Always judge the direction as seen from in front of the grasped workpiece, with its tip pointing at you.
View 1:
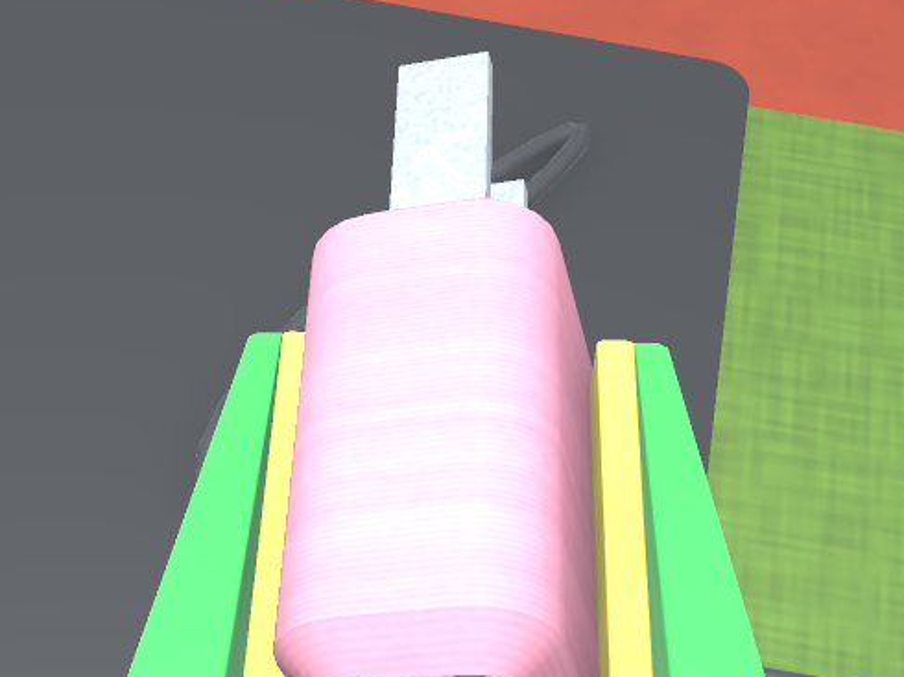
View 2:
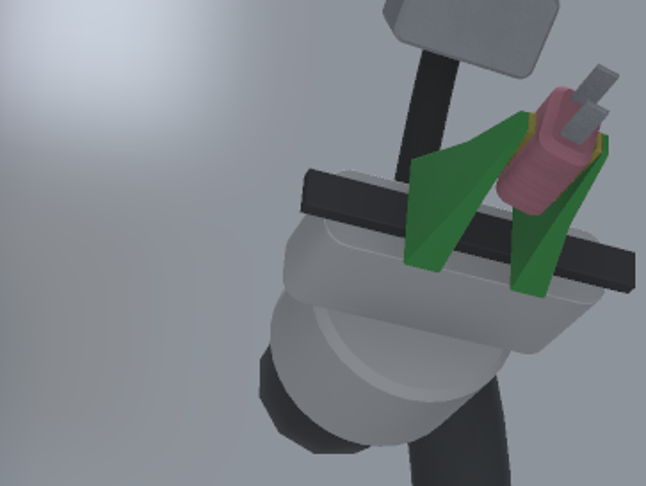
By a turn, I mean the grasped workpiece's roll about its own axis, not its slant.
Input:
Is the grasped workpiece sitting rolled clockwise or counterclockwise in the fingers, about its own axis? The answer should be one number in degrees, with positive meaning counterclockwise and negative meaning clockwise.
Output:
-14
